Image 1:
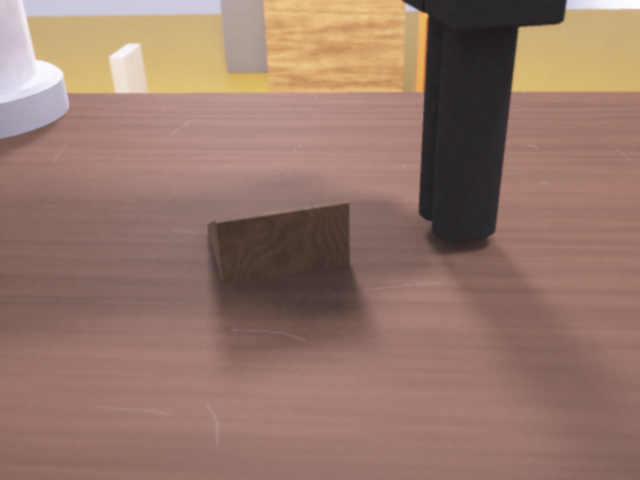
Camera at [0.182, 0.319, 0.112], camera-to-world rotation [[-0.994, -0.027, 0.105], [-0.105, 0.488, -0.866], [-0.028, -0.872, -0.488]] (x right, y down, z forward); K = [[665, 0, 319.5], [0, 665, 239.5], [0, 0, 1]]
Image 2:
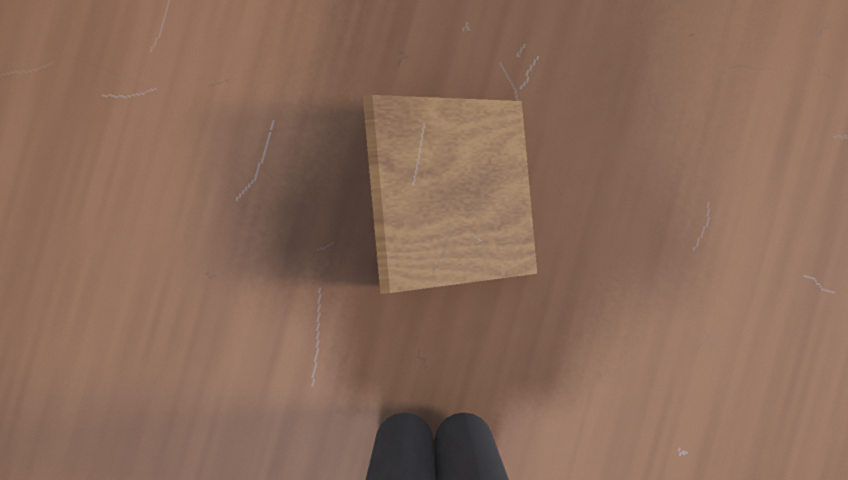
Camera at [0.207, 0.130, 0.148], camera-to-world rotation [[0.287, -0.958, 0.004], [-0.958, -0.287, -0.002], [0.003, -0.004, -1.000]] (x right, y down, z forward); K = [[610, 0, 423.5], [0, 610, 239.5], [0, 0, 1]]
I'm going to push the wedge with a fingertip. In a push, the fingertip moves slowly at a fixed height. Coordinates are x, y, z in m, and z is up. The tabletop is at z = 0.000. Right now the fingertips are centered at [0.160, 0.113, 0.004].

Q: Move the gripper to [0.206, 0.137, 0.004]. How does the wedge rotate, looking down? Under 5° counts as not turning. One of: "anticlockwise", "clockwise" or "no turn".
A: clockwise
